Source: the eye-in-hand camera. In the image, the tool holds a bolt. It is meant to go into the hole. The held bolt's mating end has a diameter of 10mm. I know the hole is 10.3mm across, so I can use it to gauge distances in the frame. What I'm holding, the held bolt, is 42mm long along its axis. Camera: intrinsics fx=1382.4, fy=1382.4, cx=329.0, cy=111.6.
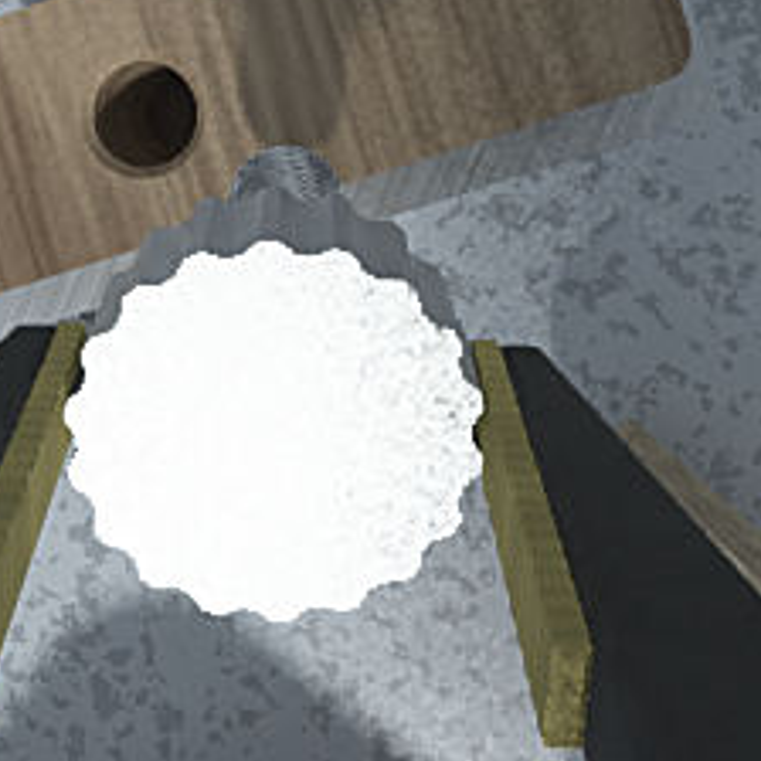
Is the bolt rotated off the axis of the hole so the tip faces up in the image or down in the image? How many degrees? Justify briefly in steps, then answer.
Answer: Tip at [286, 197]
30 mm back along its center line: [279, 345]
If it were straight, that would be at [214, 228]
The difference has a component of 119.1 px down in the image
At about 15.29 px/mm, that's 119.1 / 15.29 = 7.8 mm
Its tail end leans asin(7.8 / 30) = 15° that way, so its tip points up in the image
Final answer: Up, 15°

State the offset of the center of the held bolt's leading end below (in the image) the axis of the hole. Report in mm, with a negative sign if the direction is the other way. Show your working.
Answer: Tip at [286, 197], hole at [142, 114]
Gap along the axis ≈ 9.8 mm
Pushed straight in, it lands at [302, 190]
Its miss has a component of 74.7 px down in the image
Scale that way ≈ 10.6 px/mm
Offset = 74.7 / 10.6 = 7.0 mm
Final answer: 7.0

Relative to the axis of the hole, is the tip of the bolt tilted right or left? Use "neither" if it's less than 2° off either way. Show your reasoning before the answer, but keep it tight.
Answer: Tip at [286, 197]
30 mm back along its center line: [279, 345]
If it were straight, that would be at [214, 228]
The difference has a component of 61.1 px right
At about 15.07 px/mm, that's 61.1 / 15.07 = 4.1 mm
Its tail end leans asin(4.1 / 30) = 8° that way, so its tip points left
Final answer: Left
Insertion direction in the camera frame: [0.12, -0.01, 0.99]
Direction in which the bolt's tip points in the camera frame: [-0.01, -0.27, 0.96]
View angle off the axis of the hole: 15°
